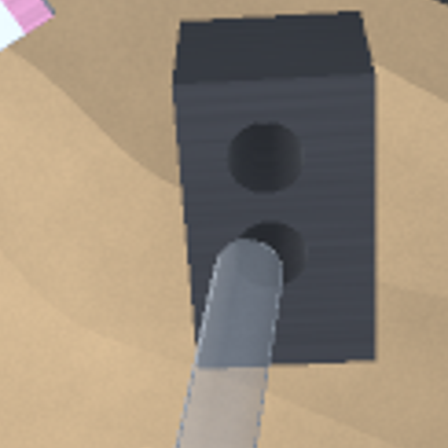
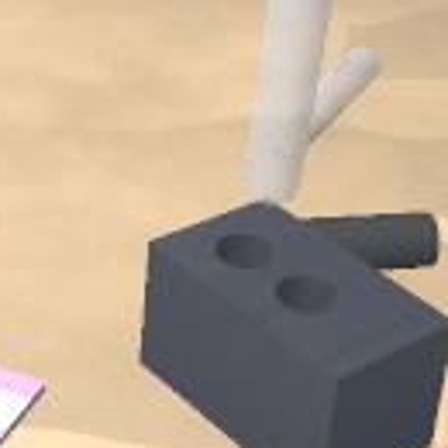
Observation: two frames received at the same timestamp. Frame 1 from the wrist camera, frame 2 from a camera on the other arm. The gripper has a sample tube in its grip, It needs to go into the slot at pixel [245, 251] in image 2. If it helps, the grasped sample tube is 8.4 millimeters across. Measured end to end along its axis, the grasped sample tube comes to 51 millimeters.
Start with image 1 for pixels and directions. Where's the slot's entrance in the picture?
(265, 158)

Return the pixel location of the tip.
(252, 252)

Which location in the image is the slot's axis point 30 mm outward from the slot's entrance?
(269, 273)

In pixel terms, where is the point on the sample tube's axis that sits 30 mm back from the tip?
(219, 429)

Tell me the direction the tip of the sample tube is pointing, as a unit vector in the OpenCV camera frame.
[0.13, -0.65, 0.75]

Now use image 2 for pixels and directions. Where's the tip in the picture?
(270, 197)

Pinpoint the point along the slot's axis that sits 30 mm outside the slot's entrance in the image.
(264, 85)

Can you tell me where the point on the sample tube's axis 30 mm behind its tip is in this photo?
(294, 41)

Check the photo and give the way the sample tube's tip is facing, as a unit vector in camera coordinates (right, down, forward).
[-0.11, 0.77, 0.62]

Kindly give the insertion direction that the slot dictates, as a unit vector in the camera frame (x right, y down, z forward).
[-0.10, 0.89, 0.45]

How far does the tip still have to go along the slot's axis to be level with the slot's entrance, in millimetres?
14 mm

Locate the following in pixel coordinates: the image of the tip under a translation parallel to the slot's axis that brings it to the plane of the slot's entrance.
(261, 273)

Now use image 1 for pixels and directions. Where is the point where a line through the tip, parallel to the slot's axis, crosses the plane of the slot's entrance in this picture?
(251, 201)

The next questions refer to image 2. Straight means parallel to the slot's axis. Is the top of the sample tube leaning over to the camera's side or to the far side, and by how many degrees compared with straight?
To the camera's side, 12 degrees.

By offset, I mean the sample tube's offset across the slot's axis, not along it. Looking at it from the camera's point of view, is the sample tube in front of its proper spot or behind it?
front

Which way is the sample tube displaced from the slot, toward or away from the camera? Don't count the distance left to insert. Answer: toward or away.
toward

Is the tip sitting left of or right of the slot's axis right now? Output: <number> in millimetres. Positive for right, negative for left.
3
